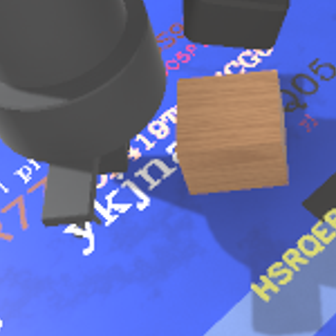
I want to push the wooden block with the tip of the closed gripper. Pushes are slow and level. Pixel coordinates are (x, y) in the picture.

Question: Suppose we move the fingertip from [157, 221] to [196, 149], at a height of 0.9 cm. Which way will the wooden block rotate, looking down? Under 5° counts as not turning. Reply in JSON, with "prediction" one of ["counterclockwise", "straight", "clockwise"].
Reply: {"prediction": "clockwise"}
